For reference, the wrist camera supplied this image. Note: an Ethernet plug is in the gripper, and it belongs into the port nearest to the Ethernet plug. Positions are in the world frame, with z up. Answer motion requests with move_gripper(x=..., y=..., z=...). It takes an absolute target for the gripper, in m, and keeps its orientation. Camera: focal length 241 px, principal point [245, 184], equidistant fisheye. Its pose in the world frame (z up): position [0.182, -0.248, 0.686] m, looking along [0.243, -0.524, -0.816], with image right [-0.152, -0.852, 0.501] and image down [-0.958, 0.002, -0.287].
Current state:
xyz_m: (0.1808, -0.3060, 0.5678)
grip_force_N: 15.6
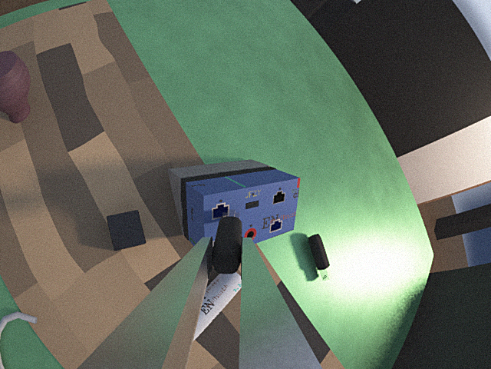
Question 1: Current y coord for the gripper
-0.3060
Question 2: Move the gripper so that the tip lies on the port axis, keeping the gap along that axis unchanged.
move_gripper(x=0.1827, y=-0.2987, z=0.5698)
